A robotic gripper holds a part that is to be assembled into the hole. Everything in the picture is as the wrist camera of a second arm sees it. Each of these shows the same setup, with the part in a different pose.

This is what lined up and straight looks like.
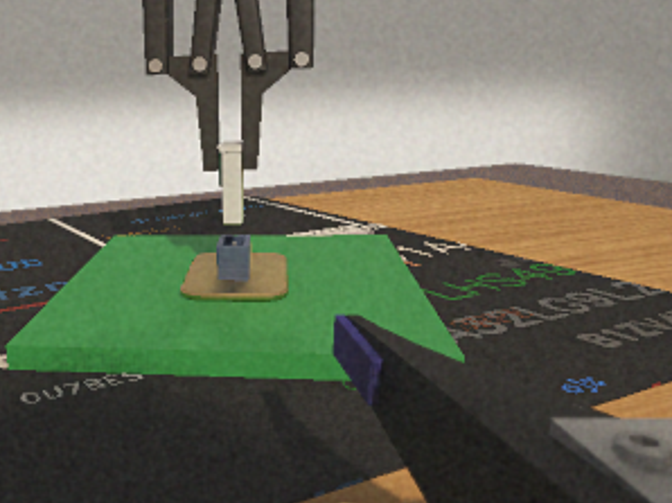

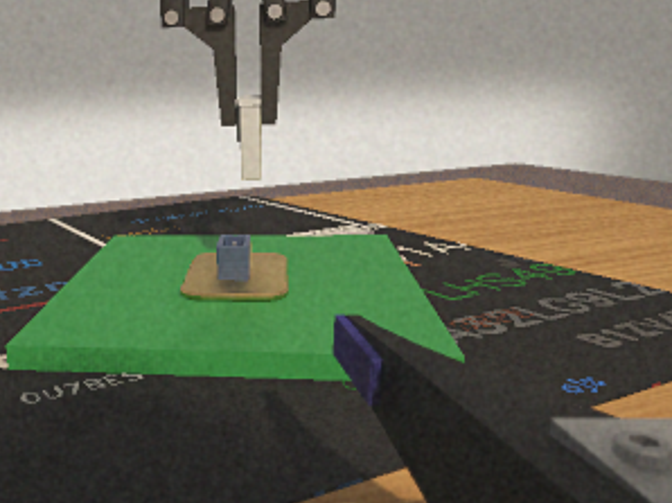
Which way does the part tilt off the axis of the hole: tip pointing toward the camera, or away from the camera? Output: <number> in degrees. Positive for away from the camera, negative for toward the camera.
3

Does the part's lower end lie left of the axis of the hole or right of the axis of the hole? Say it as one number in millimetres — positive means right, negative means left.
7

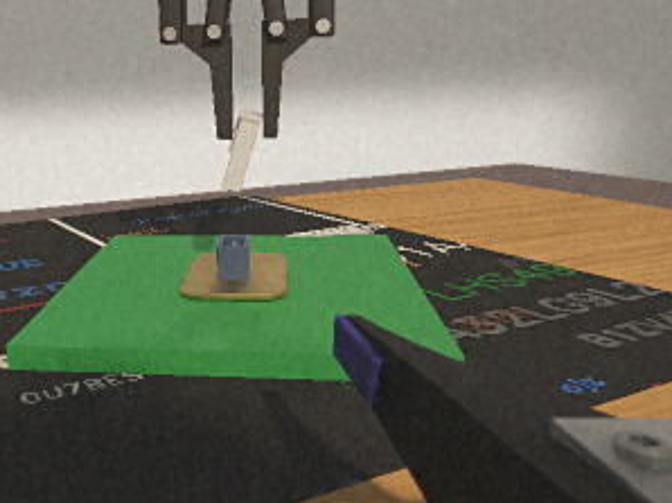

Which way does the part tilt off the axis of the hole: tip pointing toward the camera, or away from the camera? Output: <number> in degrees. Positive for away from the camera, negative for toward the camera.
1

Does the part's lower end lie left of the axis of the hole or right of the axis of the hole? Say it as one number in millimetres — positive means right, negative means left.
-1

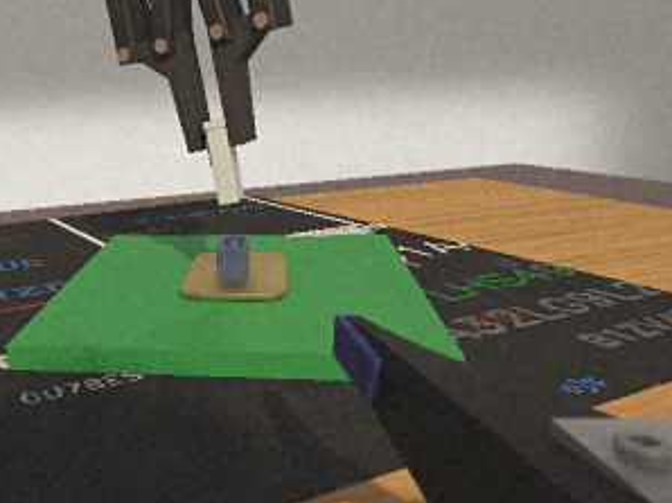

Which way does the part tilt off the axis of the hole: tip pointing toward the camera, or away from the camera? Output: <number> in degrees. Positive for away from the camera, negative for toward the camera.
-3

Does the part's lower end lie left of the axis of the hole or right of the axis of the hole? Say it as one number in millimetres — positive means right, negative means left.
-1
